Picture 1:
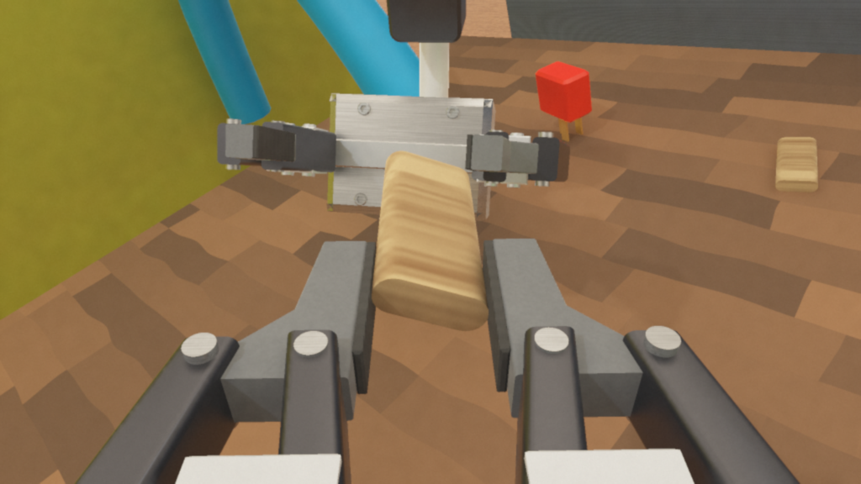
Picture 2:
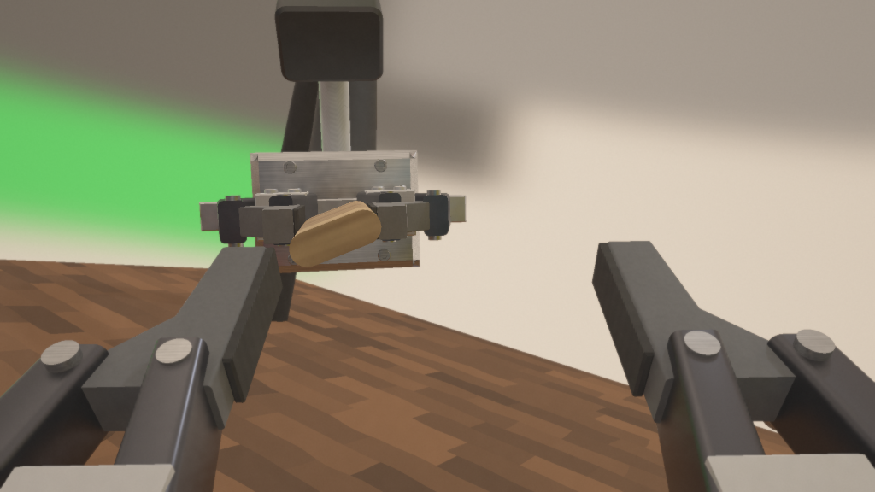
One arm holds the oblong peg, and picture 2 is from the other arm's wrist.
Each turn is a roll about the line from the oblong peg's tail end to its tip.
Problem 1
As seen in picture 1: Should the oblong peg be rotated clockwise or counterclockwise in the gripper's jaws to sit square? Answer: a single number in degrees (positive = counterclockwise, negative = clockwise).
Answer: +19.5
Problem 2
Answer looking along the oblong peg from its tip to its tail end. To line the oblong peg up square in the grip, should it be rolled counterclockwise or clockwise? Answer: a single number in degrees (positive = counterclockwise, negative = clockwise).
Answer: -19.5
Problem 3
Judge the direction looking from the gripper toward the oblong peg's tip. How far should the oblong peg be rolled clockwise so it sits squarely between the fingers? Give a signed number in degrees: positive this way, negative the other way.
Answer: -19.5
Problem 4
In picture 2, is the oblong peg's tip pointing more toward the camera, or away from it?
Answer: Toward
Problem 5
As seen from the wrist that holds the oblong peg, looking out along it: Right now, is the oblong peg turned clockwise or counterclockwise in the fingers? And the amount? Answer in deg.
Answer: Clockwise, 19.5°
